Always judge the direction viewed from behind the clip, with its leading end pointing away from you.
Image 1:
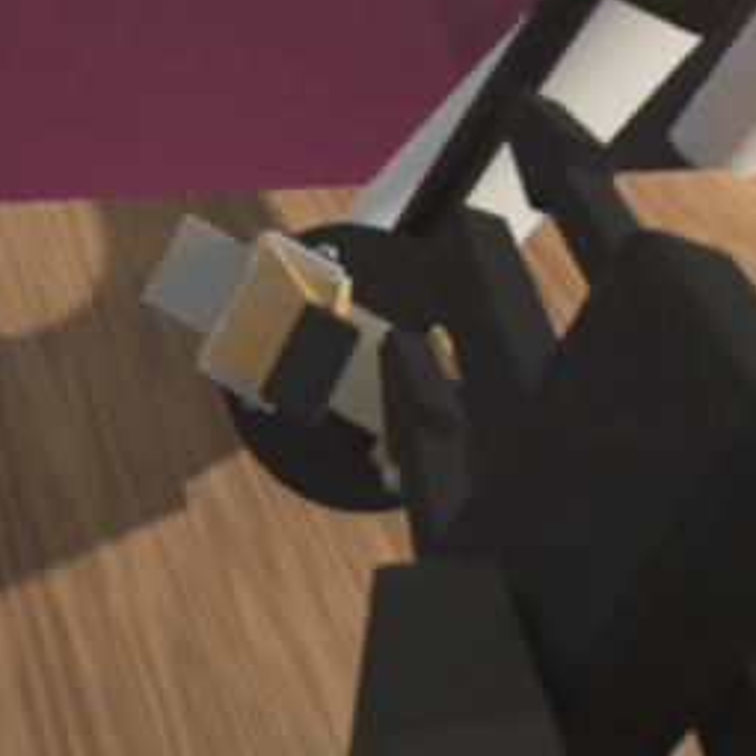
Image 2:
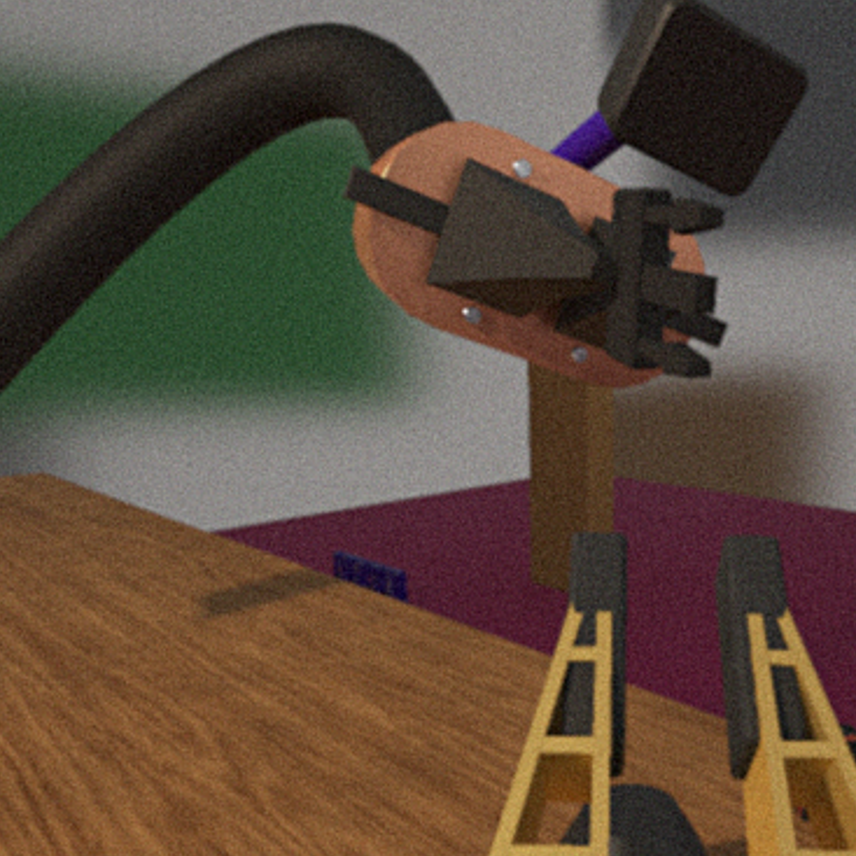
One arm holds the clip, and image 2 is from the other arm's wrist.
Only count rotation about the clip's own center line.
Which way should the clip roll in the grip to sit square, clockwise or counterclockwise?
counterclockwise
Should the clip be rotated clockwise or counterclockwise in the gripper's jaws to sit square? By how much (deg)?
counterclockwise, 20 deg
